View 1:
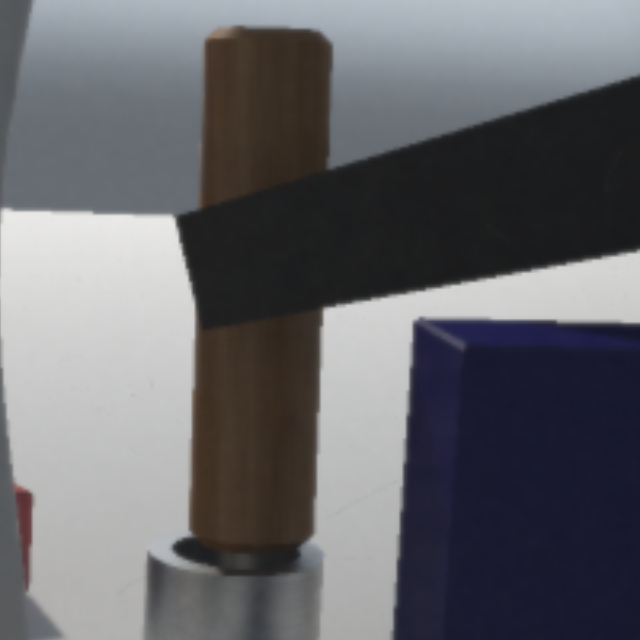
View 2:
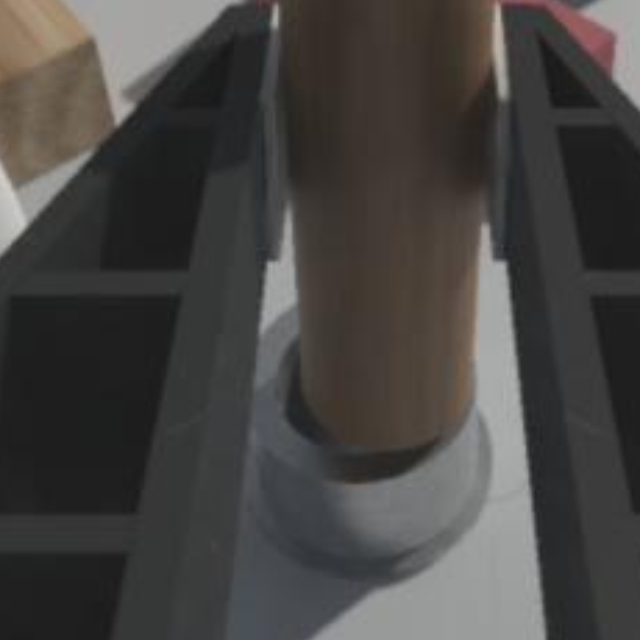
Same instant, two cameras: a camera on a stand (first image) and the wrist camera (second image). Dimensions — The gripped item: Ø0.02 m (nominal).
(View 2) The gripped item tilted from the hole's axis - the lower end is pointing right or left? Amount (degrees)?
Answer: left, 2 degrees
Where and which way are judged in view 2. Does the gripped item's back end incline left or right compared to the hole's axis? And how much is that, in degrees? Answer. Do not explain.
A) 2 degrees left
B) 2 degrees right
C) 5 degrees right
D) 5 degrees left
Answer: B
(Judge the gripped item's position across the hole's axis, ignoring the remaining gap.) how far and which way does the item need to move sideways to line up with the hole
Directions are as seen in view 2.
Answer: 3.1 mm left
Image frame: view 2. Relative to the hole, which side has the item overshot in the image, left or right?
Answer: Right
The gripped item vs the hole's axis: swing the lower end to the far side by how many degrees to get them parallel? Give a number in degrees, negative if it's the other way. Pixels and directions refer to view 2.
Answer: 2
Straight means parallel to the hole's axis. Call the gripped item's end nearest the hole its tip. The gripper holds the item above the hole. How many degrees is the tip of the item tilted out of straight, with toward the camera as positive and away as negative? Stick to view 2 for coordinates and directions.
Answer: +2°
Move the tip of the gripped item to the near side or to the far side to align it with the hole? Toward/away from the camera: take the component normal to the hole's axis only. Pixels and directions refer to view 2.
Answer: far side
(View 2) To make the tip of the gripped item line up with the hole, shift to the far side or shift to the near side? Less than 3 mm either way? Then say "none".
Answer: none
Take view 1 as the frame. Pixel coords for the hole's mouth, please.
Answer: [236, 550]
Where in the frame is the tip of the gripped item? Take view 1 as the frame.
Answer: [251, 542]
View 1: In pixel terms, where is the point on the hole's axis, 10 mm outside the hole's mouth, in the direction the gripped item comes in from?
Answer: [239, 488]
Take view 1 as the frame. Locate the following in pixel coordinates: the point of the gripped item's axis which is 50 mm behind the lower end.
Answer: [262, 227]
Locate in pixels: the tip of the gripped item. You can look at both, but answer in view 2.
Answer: [387, 387]
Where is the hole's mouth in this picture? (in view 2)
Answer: [360, 379]
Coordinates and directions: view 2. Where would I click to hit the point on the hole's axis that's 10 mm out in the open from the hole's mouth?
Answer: [355, 330]
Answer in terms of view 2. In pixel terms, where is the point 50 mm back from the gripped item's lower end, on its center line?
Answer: [386, 83]
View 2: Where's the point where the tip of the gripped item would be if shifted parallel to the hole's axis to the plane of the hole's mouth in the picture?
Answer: [387, 389]
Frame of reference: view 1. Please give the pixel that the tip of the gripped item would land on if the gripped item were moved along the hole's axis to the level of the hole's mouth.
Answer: [250, 546]
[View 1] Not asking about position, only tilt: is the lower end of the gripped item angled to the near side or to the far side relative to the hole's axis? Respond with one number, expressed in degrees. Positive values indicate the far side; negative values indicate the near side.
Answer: -3
